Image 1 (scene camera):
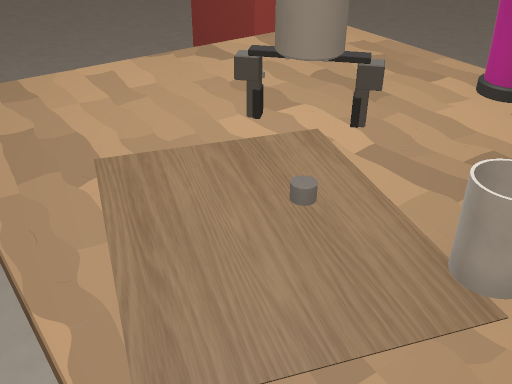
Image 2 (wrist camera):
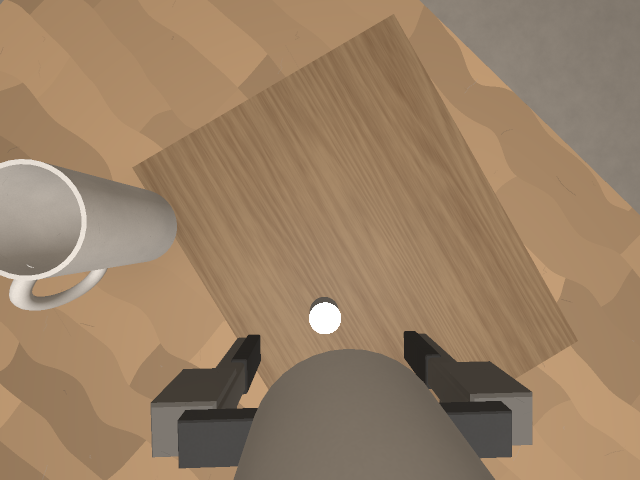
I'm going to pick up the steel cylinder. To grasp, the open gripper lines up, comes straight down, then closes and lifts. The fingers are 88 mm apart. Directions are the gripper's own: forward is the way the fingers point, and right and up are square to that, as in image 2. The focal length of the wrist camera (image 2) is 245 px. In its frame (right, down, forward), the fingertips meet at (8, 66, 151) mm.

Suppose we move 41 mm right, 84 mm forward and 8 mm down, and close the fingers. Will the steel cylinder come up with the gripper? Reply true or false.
false

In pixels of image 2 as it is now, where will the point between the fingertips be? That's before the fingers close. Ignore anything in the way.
(368, 313)
